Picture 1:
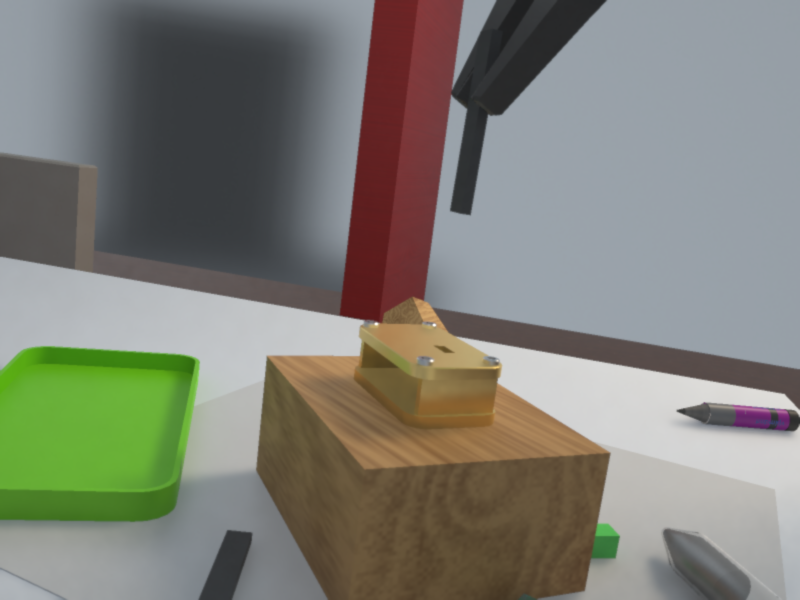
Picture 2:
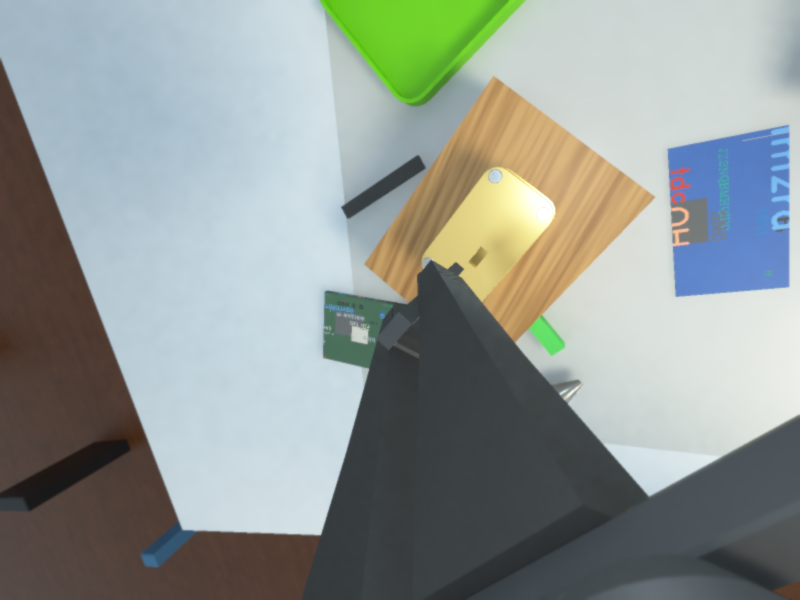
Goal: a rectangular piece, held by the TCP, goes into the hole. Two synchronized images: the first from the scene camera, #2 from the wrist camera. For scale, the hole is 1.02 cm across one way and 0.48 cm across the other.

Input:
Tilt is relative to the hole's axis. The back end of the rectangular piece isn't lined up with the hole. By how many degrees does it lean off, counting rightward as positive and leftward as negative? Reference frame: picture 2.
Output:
+2°
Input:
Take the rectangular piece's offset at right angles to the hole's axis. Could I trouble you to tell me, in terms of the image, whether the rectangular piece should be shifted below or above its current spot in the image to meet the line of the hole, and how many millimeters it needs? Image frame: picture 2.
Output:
Below, 1.3 mm
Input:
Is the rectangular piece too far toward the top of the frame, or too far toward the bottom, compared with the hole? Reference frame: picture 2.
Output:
Too far toward the top
